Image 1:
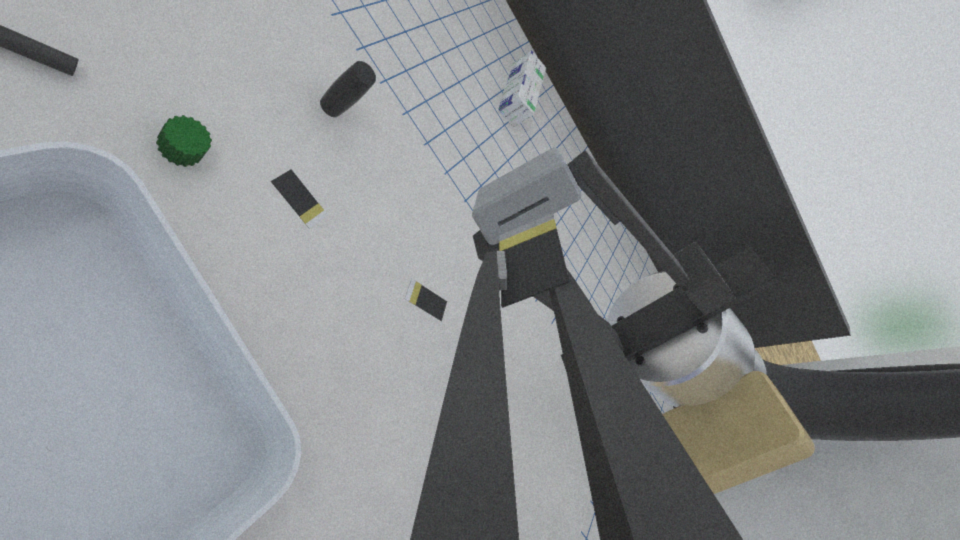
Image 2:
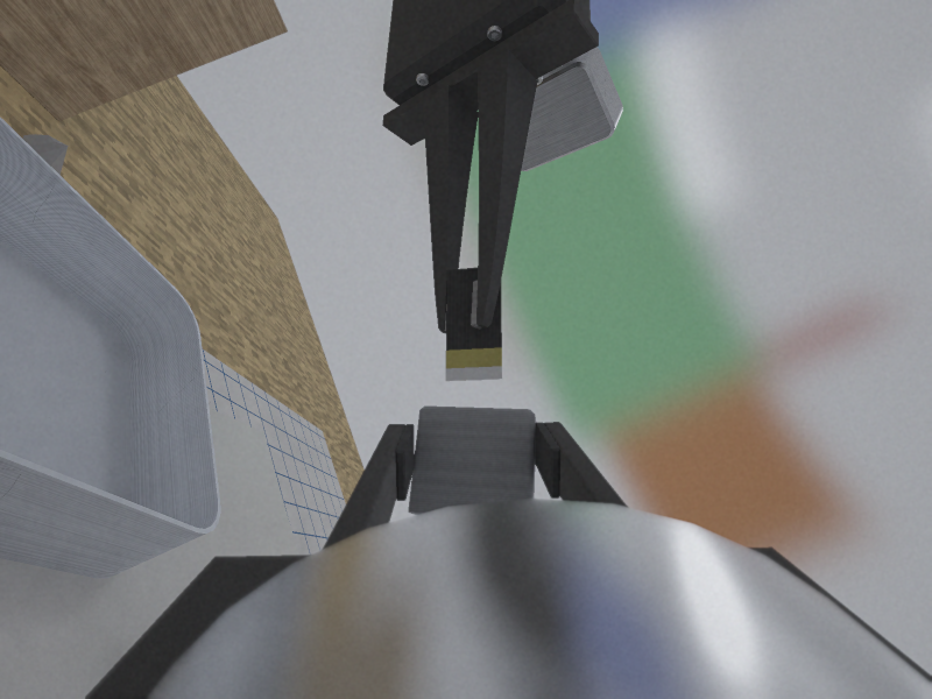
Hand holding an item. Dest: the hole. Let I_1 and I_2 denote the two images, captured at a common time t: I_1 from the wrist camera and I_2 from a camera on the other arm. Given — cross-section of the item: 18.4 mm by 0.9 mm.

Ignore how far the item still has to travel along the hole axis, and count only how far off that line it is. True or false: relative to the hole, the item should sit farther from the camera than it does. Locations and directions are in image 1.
False
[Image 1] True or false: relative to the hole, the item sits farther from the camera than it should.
True
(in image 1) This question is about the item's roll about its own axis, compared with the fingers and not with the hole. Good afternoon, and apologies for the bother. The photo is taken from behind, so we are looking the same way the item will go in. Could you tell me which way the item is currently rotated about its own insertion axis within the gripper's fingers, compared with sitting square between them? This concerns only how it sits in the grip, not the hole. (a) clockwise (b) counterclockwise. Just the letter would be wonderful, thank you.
b
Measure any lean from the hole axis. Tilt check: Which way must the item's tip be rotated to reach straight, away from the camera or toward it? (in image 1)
The tip must be rotated 9° away from the camera.
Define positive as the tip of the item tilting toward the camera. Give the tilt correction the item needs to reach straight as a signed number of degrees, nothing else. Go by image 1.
-9
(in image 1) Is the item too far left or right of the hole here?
right
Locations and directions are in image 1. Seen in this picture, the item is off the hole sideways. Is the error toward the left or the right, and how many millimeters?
Toward the right, 0.8 mm
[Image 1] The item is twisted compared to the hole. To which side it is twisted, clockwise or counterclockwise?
Clockwise
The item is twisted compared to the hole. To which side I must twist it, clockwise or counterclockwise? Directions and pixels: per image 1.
Counterclockwise
